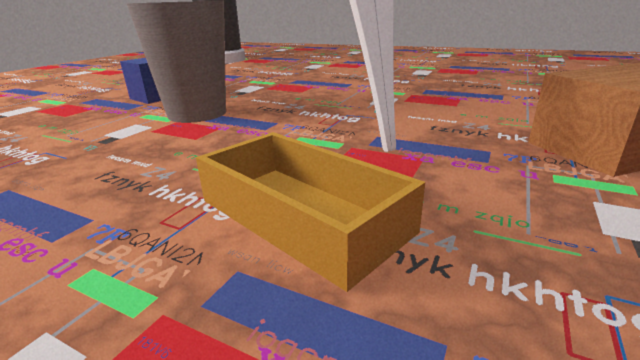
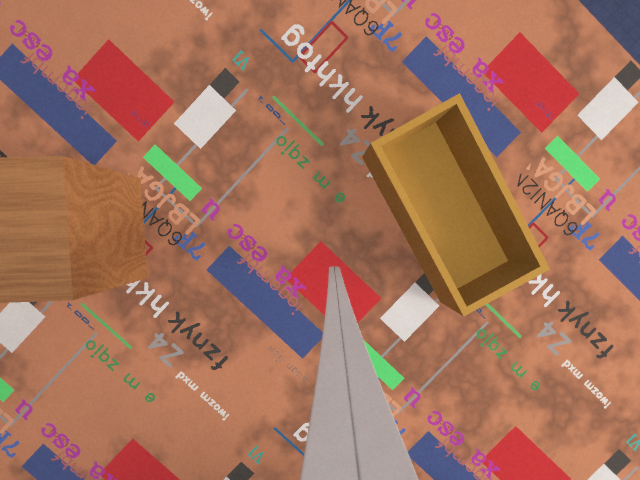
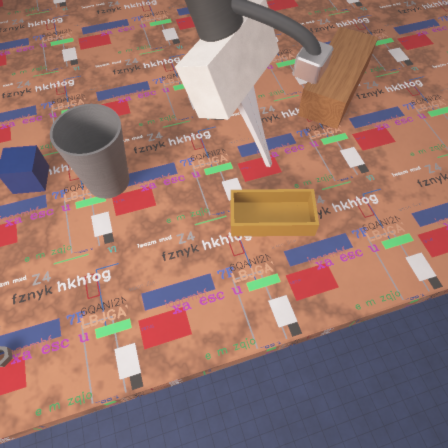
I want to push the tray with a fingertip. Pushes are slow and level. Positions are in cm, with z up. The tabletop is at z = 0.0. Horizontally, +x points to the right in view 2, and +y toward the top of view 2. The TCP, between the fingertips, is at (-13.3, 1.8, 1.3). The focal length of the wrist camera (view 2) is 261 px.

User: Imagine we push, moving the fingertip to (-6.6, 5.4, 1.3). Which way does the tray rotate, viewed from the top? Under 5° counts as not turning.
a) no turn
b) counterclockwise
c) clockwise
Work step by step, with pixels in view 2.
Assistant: The push goes from (333, 270) to (447, 209).
In view 2, it goes mostly right.
The center of mass is at (446, 209).
The push's line passes through the center of mass.
Pushing right, through the center of mass, slides it with almost no turn.
Answer: a
